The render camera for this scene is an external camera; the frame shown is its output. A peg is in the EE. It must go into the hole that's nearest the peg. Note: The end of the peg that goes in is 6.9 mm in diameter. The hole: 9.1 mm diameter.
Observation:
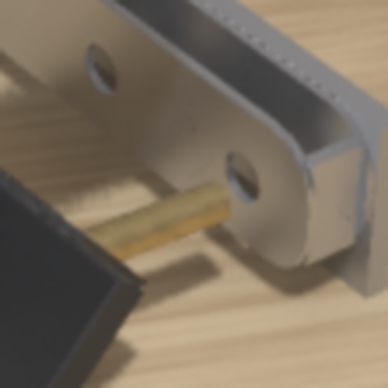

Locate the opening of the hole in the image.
[242, 177]

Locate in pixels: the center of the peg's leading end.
[217, 200]

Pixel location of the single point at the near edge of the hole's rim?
[255, 171]

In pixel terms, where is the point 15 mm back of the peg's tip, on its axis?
[142, 230]

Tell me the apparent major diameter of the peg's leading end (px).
43 px

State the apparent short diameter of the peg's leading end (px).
23 px

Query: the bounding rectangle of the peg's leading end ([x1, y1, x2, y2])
[204, 180, 231, 221]

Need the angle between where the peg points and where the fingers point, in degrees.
41°

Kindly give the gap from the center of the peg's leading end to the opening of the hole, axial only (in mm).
8 mm

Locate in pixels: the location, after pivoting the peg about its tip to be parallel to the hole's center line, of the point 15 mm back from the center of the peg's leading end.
[142, 234]

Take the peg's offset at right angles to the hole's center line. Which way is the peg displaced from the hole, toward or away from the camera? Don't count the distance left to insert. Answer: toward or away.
toward

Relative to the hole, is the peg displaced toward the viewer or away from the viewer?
Toward the viewer

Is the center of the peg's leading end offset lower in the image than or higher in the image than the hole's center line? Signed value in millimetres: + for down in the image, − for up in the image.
2

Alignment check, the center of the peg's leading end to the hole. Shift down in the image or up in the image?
Up

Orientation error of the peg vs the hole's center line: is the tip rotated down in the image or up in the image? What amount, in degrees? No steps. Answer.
Down, 2°
